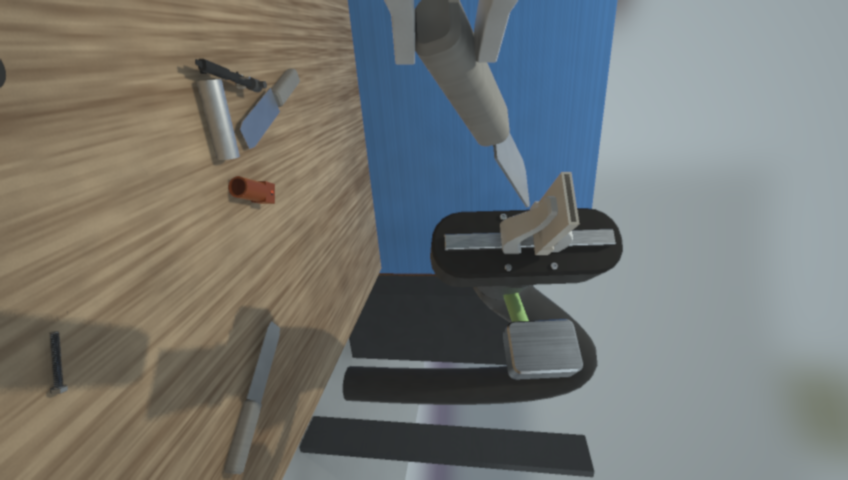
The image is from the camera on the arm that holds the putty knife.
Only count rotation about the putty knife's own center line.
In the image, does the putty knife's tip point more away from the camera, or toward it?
Away
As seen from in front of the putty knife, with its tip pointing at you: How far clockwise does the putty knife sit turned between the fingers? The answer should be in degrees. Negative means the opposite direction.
+1
